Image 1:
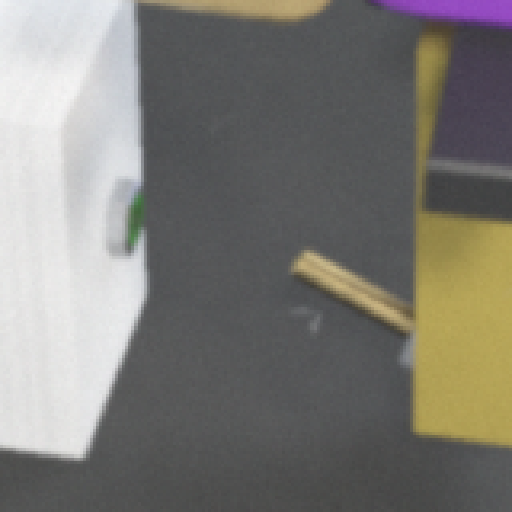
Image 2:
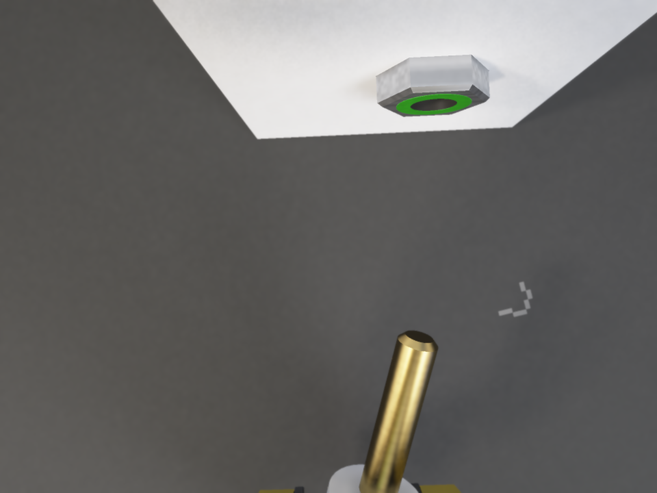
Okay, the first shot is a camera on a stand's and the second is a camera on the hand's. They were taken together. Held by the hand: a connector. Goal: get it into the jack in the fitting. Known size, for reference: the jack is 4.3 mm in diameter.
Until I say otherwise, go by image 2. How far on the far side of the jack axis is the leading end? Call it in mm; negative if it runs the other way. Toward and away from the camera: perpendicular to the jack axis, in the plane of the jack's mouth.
1.6
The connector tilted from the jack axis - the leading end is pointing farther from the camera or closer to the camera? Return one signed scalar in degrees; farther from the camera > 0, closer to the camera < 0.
-13
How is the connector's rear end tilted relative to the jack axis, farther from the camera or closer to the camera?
Farther
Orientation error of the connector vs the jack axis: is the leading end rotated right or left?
Right
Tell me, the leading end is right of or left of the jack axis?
Left
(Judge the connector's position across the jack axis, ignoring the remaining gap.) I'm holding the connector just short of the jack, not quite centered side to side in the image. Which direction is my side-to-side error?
Leftward.
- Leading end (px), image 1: (297, 262)
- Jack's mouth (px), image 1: (135, 219)
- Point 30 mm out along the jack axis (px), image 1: (363, 249)
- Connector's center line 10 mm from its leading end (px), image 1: (364, 298)
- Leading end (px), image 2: (419, 336)
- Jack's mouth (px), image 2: (433, 104)
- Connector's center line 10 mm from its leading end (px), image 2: (394, 428)
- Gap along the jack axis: 21.7 mm
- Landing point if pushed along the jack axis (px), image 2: (409, 111)
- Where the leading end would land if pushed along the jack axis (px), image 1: (132, 240)
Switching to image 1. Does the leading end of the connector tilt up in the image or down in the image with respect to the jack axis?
Up
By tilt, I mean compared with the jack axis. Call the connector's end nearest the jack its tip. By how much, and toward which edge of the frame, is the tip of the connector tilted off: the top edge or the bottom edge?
21° toward the top edge
